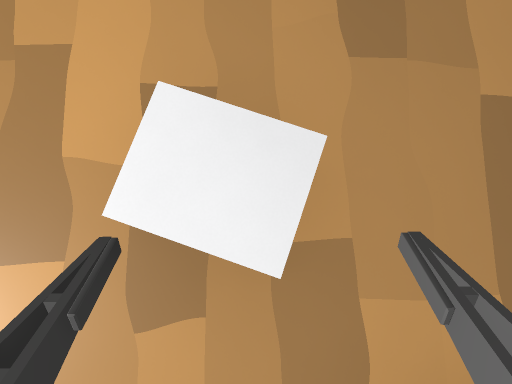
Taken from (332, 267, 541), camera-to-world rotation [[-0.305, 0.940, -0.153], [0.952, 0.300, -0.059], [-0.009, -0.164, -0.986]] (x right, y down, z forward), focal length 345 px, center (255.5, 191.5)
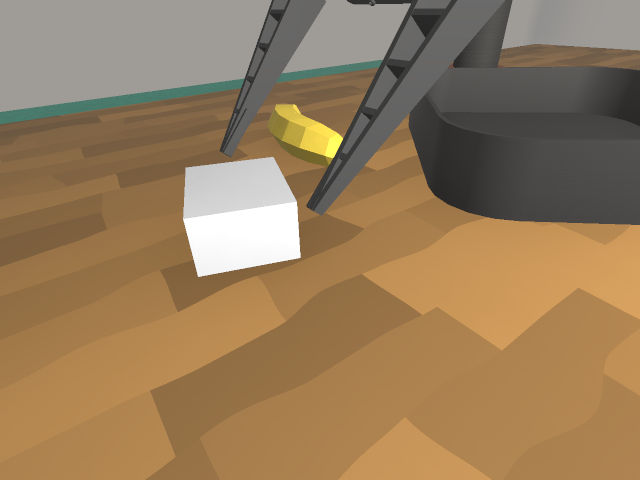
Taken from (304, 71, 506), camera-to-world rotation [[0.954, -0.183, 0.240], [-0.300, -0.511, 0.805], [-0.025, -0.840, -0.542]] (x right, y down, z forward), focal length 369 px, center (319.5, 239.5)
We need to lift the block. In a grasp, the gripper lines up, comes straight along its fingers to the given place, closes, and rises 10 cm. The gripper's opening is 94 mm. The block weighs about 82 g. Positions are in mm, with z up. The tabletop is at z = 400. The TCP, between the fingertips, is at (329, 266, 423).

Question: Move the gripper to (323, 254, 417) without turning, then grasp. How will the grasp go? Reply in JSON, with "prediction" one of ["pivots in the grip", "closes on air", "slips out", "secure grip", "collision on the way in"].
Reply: {"prediction": "secure grip"}

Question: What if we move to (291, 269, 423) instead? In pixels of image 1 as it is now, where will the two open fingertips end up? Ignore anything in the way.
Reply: (167, 141) and (433, 135)

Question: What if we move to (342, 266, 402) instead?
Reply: (129, 276) and (369, 272)
